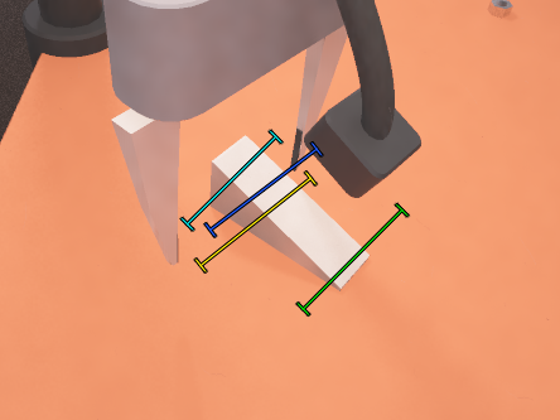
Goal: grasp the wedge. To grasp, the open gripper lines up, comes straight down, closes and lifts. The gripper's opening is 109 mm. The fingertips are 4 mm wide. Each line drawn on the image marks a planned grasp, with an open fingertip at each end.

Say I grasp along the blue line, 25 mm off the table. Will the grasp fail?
No
